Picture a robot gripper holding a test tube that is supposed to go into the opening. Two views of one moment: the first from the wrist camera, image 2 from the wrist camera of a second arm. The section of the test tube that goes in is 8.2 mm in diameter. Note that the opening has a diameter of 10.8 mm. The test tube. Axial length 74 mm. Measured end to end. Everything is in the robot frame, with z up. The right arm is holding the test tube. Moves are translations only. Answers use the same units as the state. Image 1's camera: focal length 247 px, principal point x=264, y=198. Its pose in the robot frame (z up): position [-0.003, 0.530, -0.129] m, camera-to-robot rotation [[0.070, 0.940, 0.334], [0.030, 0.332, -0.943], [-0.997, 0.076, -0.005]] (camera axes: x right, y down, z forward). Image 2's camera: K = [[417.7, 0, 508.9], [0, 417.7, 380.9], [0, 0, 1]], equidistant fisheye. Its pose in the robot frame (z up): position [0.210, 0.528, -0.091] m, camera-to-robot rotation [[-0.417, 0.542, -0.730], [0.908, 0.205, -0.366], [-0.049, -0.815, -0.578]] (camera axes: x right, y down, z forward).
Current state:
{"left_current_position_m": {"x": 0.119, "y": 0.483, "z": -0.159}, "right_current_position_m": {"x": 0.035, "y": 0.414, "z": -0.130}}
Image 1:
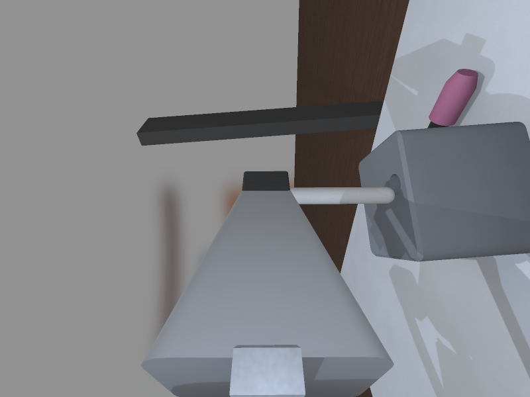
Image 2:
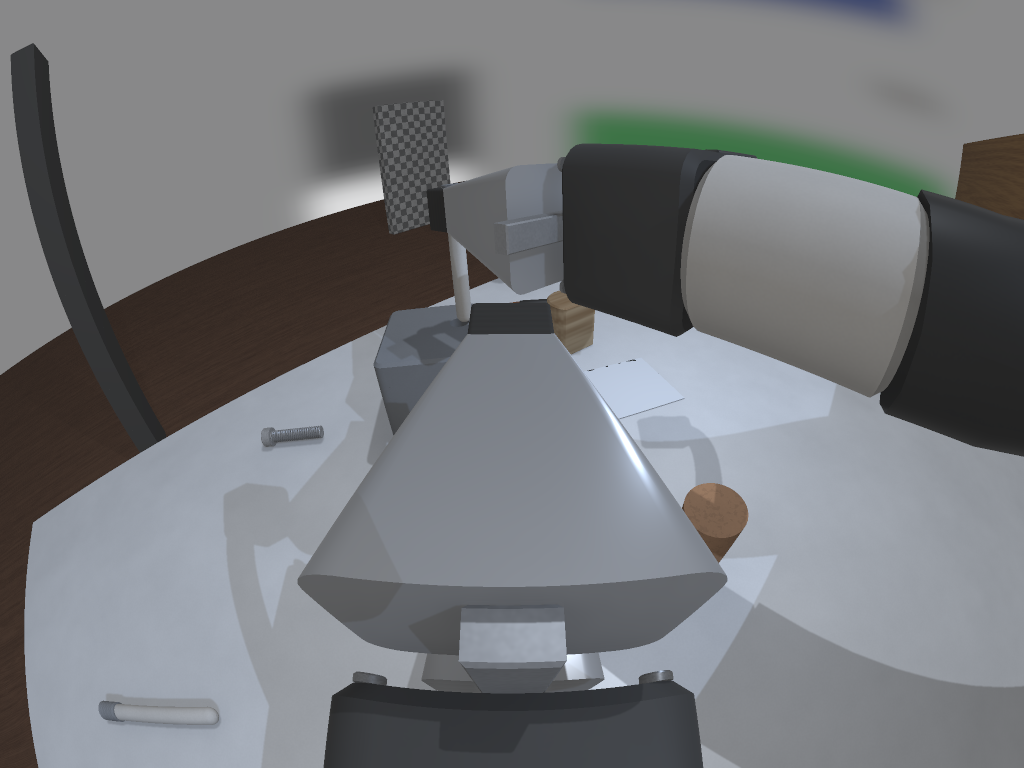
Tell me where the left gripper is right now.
{"x": 0.119, "y": 0.483, "z": -0.159}
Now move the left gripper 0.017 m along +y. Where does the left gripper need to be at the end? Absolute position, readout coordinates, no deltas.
{"x": 0.119, "y": 0.500, "z": -0.159}
